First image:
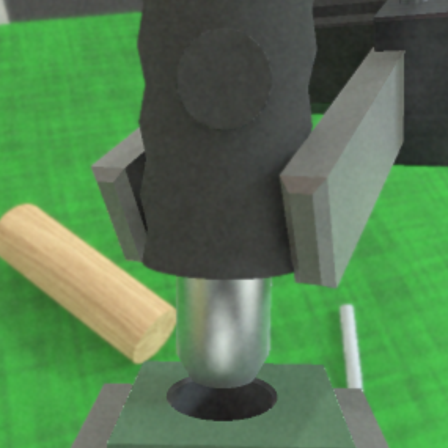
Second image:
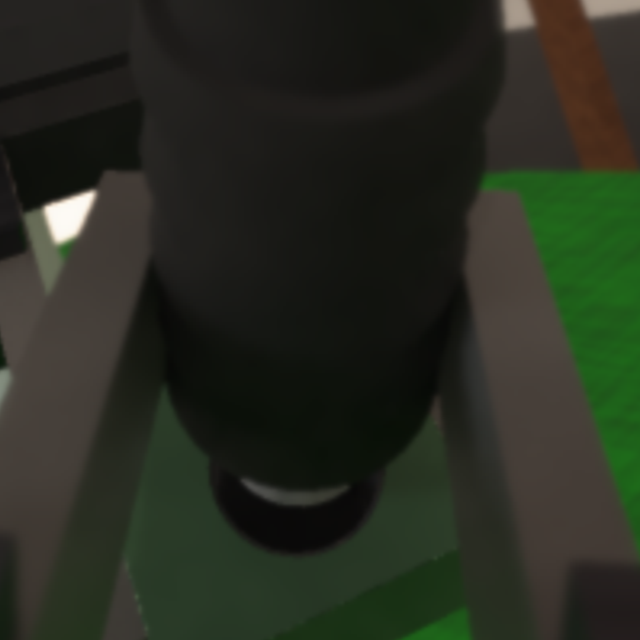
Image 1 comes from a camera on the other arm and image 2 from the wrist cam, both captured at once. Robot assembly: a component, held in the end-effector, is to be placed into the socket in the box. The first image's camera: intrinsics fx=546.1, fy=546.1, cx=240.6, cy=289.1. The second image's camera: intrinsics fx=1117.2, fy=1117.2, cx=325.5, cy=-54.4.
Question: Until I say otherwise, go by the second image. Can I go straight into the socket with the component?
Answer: Yes. It's lined up and straight, so slide it straight in.

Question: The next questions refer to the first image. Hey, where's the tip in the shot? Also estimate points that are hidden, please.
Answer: [222, 374]

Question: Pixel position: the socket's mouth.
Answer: [222, 394]

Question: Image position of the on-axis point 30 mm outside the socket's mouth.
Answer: [225, 178]

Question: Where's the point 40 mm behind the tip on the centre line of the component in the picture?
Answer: [226, 69]

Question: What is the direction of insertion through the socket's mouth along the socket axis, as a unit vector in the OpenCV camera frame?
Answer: [-0.02, 0.97, 0.25]

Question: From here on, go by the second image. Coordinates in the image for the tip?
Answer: [297, 447]

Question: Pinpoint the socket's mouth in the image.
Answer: [297, 462]

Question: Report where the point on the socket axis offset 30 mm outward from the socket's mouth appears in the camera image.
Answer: [306, 273]

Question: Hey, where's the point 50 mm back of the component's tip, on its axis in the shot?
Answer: [318, 47]

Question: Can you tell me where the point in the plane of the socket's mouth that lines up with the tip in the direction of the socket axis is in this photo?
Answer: [296, 463]

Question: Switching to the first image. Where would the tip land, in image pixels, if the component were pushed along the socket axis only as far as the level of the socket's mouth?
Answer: [222, 394]
